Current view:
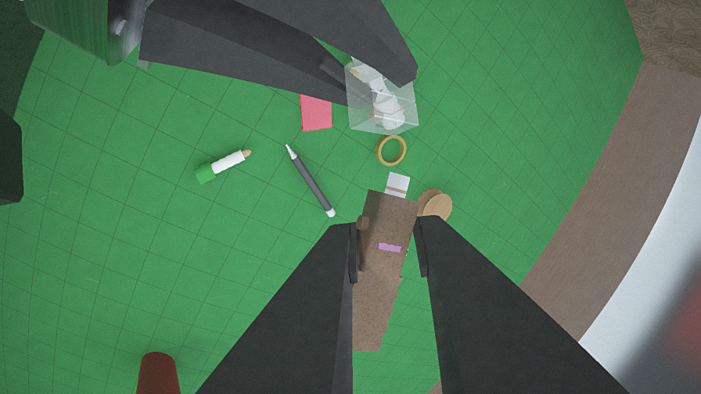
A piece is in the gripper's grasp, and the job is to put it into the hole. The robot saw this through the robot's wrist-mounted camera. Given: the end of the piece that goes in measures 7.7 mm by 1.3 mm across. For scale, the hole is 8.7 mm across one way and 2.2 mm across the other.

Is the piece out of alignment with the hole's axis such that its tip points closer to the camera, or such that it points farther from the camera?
closer

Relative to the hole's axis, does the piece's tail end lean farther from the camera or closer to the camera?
farther

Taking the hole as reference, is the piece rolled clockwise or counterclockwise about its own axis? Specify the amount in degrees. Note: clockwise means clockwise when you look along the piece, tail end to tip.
counterclockwise, 16 degrees

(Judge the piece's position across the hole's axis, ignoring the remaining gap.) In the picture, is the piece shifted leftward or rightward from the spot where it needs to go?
It's shifted rightward.

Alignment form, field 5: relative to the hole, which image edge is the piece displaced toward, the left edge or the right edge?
Right edge

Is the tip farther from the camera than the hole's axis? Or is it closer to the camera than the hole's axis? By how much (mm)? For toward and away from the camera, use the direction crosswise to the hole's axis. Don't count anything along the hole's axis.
farther, 4.2 mm

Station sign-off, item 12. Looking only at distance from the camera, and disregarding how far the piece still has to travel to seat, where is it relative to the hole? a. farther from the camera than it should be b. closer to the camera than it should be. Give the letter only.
a
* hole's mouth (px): [384, 127]
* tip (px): [399, 174]
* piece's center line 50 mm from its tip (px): [360, 316]
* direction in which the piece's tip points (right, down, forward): [0.25, -0.97, -0.03]
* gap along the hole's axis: 15.3 mm
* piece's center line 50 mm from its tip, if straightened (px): [412, 327]
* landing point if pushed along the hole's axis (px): [394, 130]
